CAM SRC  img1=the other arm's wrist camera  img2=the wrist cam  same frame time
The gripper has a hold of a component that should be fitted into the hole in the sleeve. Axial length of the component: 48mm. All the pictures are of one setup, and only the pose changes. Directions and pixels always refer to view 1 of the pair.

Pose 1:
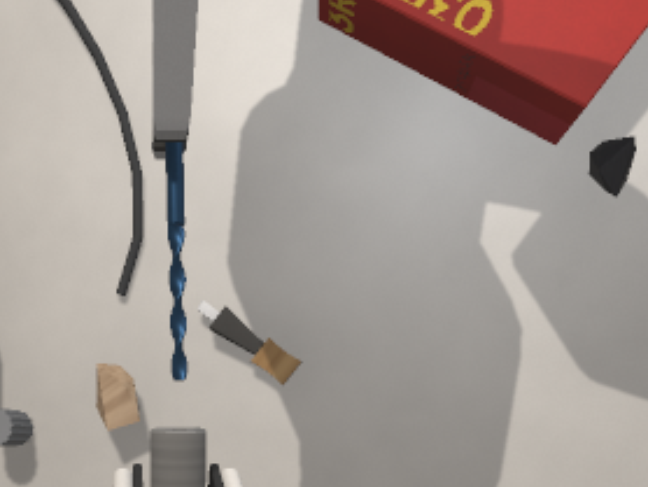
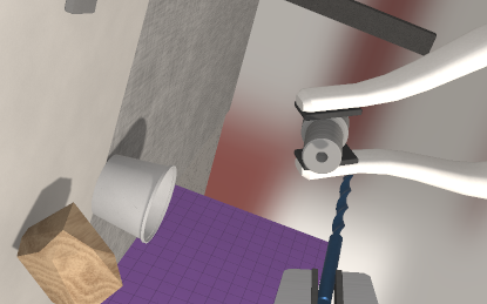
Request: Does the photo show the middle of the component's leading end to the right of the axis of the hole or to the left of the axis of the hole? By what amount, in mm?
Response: right, 0.1 mm
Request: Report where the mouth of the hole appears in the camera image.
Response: (178, 428)
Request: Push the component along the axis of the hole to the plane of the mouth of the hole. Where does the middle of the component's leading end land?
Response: (178, 431)

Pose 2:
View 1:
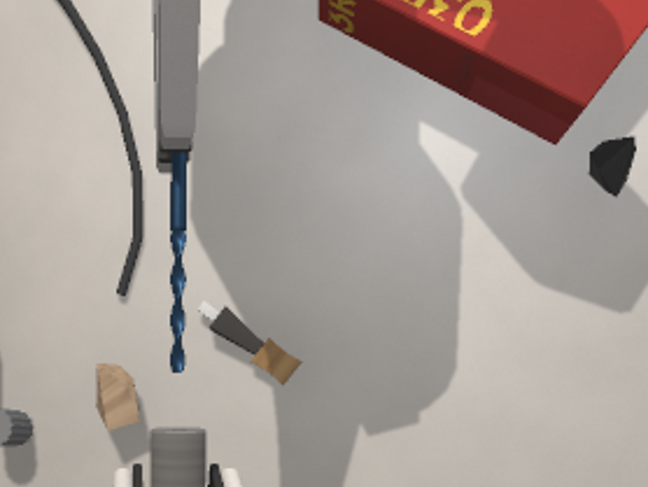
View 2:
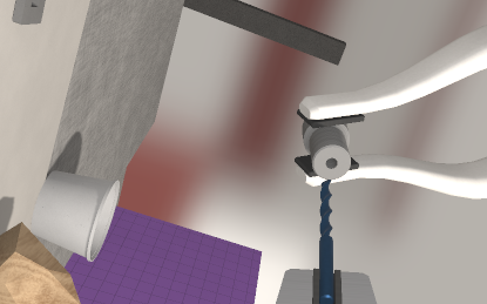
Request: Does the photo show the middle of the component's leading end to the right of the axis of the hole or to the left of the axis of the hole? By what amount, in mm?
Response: left, 0.3 mm
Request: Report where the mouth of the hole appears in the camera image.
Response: (178, 428)
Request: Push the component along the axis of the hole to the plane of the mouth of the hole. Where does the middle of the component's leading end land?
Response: (176, 428)

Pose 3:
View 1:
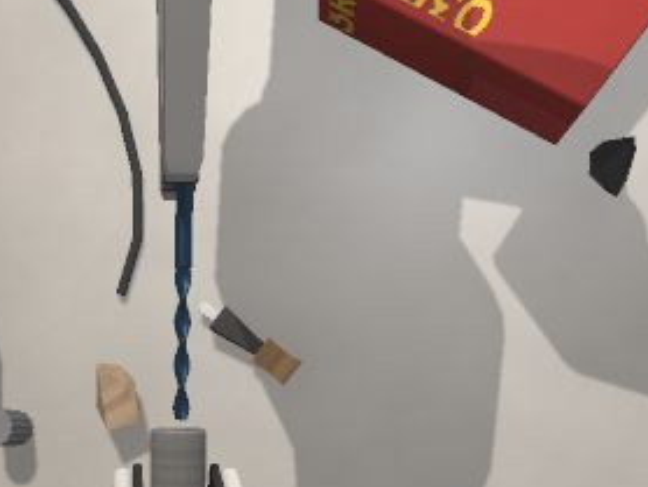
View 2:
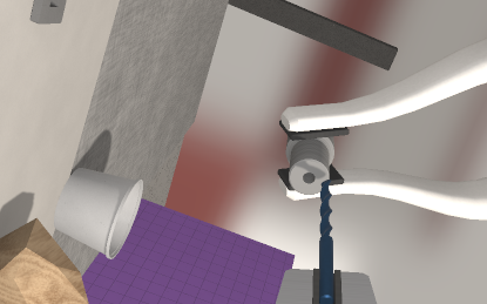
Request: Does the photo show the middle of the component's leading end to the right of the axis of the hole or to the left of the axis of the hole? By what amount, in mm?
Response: right, 0.4 mm
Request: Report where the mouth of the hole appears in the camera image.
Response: (178, 428)
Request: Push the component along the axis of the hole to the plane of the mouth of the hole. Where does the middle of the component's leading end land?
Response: (180, 430)

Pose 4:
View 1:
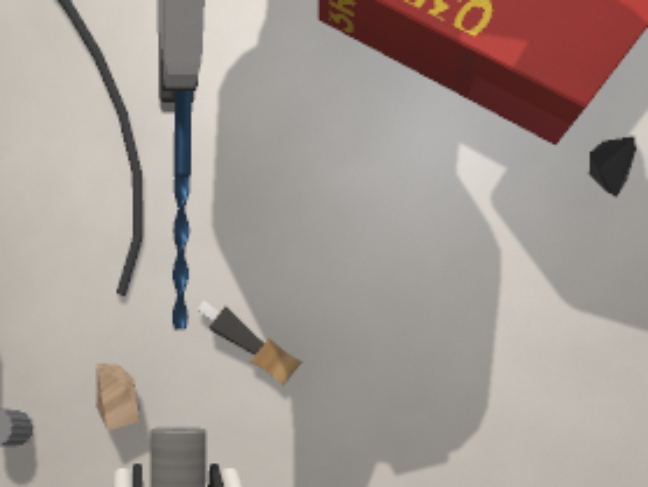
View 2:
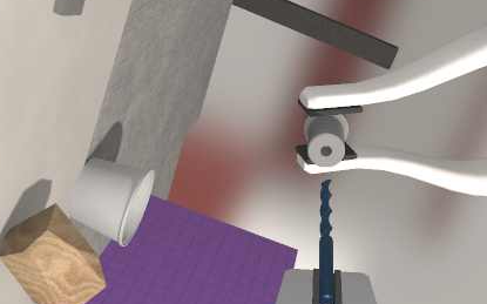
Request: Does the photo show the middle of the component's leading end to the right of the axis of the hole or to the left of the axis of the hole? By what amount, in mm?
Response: 0.0 mm
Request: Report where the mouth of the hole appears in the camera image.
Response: (178, 428)
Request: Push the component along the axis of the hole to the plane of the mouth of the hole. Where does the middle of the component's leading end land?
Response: (178, 428)

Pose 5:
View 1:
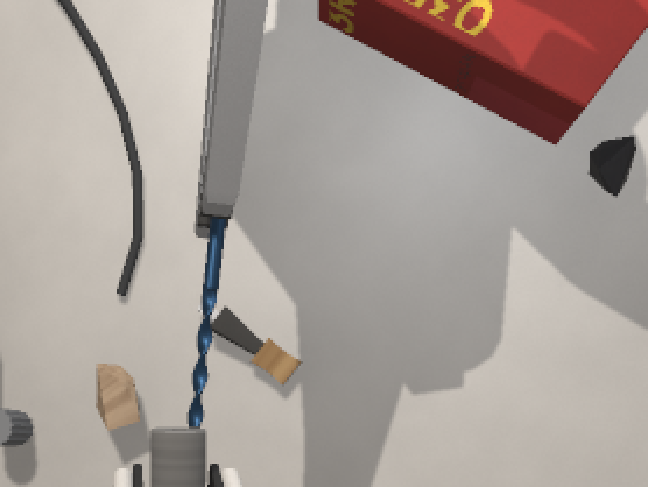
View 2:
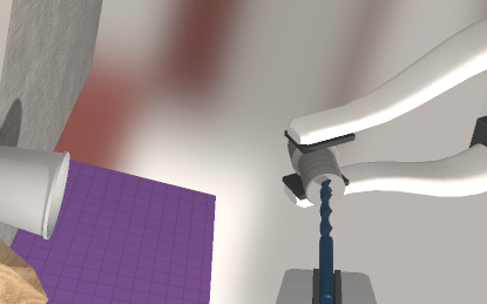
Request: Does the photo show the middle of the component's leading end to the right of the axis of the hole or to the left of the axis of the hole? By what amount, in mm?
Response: right, 3.0 mm
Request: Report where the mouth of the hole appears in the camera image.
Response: (178, 428)
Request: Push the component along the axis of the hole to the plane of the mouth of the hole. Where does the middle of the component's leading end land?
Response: (194, 428)

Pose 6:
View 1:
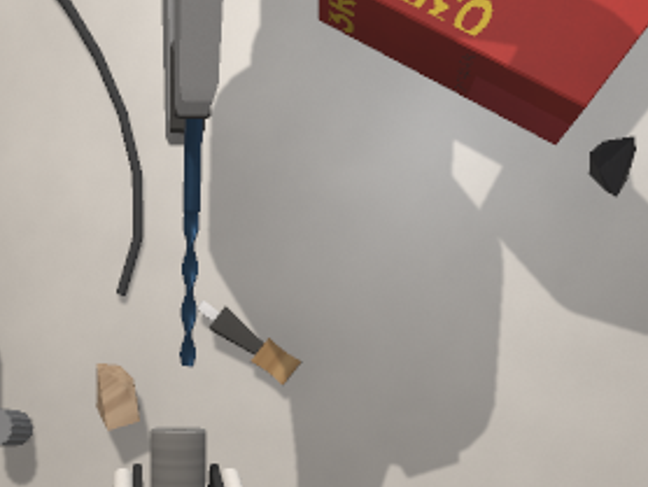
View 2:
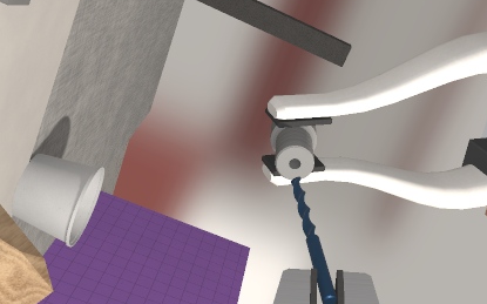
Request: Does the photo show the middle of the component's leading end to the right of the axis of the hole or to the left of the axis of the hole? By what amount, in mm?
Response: right, 1.5 mm
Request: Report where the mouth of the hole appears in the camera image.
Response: (178, 428)
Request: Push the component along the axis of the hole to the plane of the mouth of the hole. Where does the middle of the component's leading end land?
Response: (186, 428)
